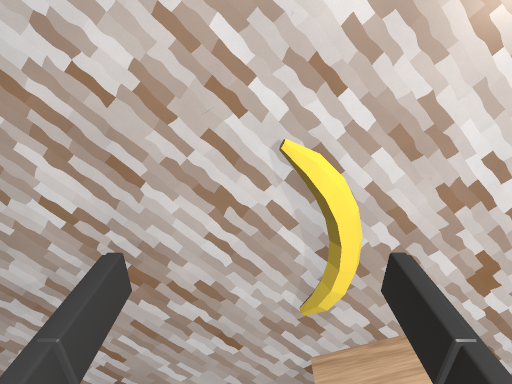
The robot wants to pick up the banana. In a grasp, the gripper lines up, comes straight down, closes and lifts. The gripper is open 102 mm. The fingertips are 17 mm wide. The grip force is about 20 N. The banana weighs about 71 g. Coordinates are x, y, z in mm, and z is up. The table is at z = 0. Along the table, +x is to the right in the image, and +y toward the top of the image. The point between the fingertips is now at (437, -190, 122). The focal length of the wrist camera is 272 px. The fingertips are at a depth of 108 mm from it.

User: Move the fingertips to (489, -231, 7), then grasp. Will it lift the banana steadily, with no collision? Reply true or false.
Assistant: true
